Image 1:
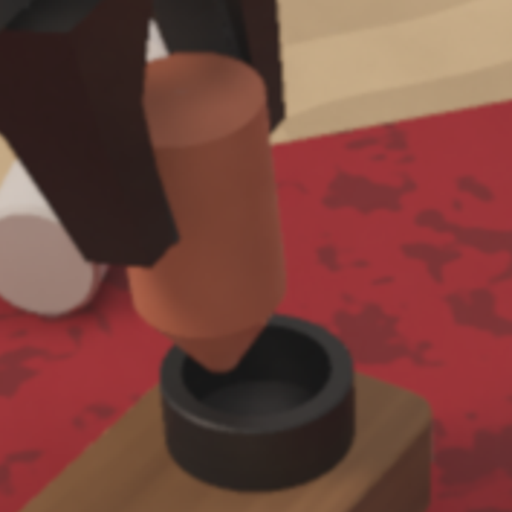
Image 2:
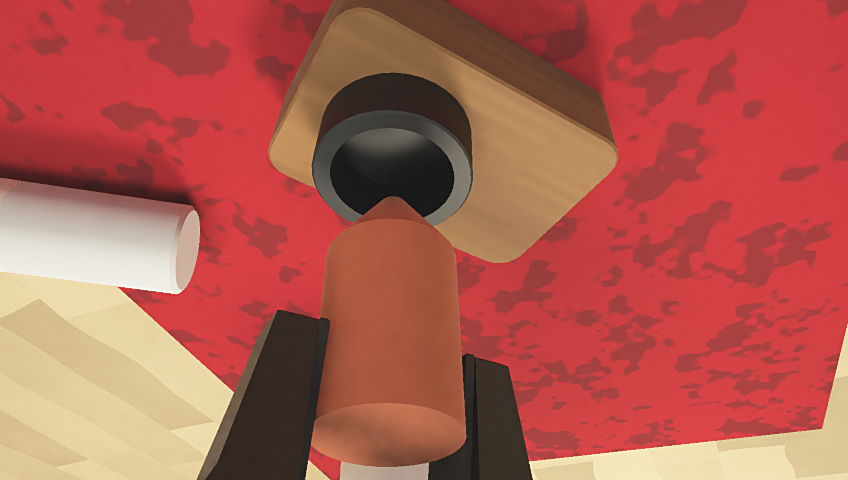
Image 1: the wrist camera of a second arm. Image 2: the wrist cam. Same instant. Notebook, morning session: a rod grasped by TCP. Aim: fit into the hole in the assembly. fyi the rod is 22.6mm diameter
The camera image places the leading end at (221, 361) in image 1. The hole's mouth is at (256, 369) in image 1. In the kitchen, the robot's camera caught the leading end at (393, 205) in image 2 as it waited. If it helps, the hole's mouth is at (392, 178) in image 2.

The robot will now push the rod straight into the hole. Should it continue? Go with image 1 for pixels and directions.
No. Tilt the rod's rear end 3° right and 2° farther from the camera, pivoting on its leading end. Move the rod 5.3 mm right. Then guide it straight in.

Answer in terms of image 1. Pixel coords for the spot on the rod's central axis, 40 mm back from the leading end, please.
(187, 133)

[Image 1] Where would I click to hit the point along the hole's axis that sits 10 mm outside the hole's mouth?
(253, 314)

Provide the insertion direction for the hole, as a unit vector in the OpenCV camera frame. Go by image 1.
[0.00, 0.70, 0.71]

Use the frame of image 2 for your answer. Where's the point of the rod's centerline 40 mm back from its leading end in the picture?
(387, 402)

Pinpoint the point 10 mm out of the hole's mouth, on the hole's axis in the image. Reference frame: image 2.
(388, 216)

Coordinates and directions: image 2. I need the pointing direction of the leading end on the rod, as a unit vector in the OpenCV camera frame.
[-0.01, -0.77, 0.64]

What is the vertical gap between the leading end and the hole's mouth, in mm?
1.5 mm

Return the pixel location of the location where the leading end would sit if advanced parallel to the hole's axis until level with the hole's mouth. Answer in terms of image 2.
(393, 199)

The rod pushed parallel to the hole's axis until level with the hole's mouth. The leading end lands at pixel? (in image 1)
(221, 369)

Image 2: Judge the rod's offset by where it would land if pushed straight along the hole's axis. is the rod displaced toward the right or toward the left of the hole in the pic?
toward the right

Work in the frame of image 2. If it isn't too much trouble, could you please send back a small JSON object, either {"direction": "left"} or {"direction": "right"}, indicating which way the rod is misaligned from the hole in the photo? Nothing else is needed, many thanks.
{"direction": "right"}
